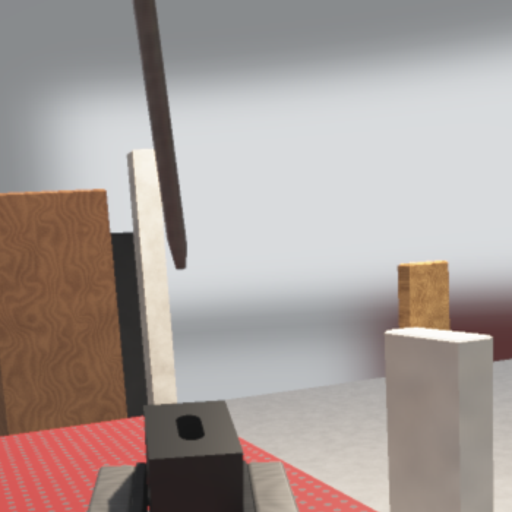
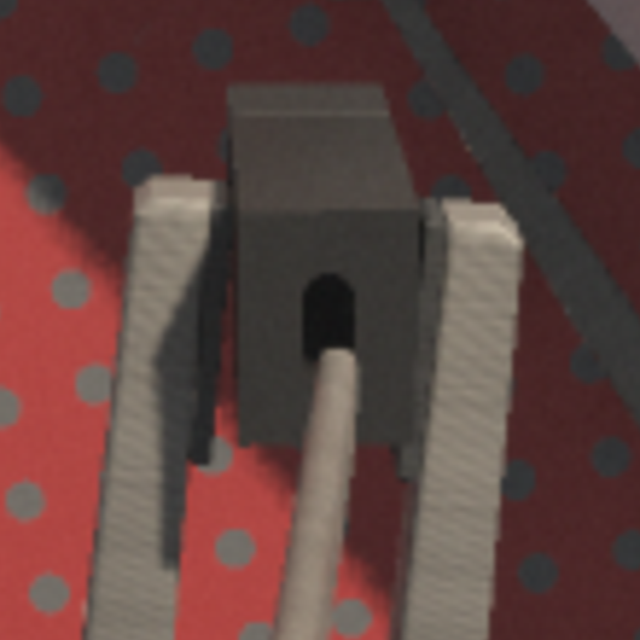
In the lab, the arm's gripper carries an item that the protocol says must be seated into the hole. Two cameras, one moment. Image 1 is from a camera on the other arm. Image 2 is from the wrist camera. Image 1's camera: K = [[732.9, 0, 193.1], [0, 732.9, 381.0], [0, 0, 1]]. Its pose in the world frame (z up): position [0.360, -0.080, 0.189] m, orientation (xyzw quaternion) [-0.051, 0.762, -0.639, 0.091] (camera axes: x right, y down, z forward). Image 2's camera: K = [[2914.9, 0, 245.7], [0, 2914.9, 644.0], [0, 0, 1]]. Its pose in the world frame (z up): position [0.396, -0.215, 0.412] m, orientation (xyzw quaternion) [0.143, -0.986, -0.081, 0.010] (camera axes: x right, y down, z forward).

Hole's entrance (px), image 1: (190, 427)
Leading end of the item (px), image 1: (180, 265)
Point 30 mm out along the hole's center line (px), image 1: (185, 258)
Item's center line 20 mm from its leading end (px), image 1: (162, 140)
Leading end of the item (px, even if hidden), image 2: (339, 381)
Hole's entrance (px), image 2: (328, 330)
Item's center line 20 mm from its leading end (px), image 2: (324, 485)
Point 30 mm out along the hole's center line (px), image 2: (348, 443)
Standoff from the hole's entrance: 27.9 mm
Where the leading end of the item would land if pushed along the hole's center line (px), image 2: (322, 281)
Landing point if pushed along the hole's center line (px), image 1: (184, 416)
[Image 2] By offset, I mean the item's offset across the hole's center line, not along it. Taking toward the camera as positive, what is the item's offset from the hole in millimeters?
4.3 mm
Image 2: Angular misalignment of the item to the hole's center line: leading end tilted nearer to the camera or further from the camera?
Nearer
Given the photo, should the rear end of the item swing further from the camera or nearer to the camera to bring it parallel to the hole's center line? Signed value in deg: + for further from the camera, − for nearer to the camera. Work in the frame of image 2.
-2.8
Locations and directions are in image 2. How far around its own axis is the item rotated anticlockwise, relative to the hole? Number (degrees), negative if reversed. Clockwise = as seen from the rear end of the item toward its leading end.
0.0
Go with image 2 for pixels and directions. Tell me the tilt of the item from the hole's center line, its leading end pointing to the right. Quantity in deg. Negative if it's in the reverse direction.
6.9
